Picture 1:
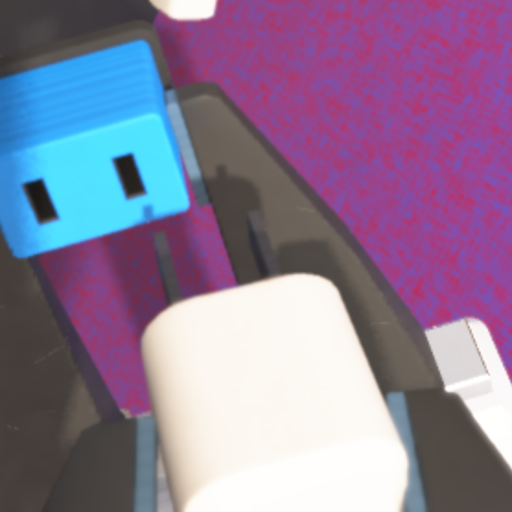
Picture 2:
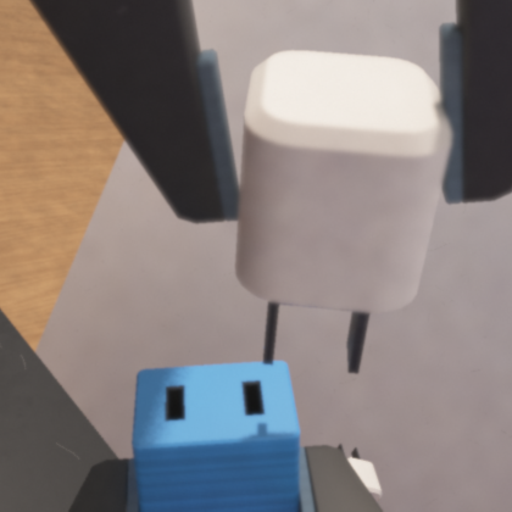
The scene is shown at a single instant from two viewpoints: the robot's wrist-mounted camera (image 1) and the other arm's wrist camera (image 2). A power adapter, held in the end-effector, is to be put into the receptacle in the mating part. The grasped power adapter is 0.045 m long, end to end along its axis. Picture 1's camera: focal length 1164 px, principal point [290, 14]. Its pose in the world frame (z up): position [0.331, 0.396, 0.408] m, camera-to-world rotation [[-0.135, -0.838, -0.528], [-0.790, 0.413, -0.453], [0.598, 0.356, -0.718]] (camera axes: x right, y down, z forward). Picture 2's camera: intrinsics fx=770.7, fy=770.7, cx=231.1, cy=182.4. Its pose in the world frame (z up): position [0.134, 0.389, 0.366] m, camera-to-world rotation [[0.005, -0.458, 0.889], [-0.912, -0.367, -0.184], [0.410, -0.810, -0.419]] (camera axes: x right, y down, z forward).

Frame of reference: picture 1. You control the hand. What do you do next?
Swing the power adapter's tail end 5 deg to the left and 5 deg nearer to the camera, pivoting on its tip. Turn it 9 deg anticlockwise, as seen from its tail end. Shift the power adapter 1.55 cm to the left and 0.17 cm nearer to the camera. Then slide it straight in.
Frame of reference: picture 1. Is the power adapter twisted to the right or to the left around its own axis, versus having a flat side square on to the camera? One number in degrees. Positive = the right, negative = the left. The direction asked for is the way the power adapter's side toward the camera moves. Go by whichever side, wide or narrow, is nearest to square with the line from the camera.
8
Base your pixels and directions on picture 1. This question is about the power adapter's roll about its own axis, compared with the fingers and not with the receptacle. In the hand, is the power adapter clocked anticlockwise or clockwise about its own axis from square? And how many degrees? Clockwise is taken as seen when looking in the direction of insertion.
Clockwise, 1 deg
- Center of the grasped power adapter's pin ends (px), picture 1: [207, 236]
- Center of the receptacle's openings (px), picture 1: [85, 189]
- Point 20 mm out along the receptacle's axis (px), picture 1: [92, 290]
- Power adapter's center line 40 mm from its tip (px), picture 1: [290, 501]
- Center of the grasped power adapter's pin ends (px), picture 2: [310, 355]
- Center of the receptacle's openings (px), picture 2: [214, 400]
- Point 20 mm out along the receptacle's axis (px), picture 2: [208, 299]
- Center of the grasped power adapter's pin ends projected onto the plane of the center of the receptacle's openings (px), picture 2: [309, 412]
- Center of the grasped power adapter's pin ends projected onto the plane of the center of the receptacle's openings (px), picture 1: [196, 182]
